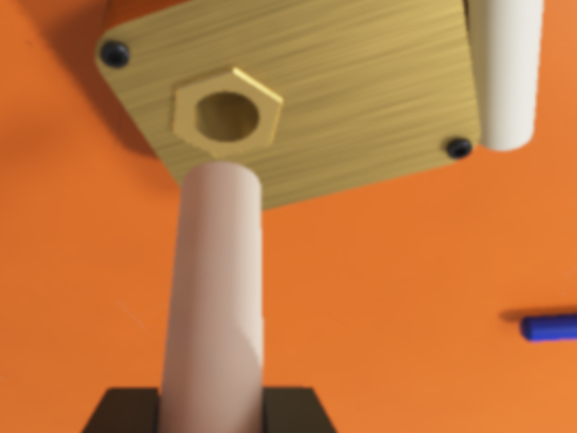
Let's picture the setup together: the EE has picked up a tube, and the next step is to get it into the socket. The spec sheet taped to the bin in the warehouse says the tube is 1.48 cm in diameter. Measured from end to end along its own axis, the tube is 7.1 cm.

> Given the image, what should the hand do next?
Shift the tube 0.7 mm right and 7.2 mm away from the camera. Then push it straight in.
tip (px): [220, 188]
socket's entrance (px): [225, 117]
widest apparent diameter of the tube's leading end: 79 px
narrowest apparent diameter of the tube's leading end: 52 px
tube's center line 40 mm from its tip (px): [211, 395]
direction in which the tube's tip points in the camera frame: [0.00, -0.75, 0.66]
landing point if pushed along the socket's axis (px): [223, 92]
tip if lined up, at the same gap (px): [224, 213]
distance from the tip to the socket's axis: 7.2 mm
